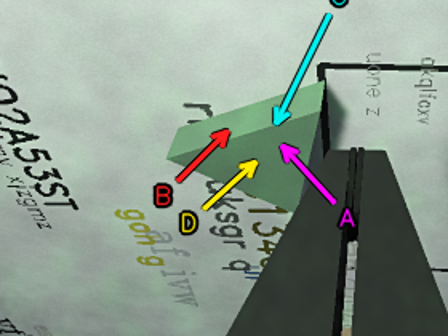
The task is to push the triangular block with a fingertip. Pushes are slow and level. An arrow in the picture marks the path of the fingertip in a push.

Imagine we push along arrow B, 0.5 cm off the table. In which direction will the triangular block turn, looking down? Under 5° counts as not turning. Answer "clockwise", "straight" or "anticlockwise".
clockwise
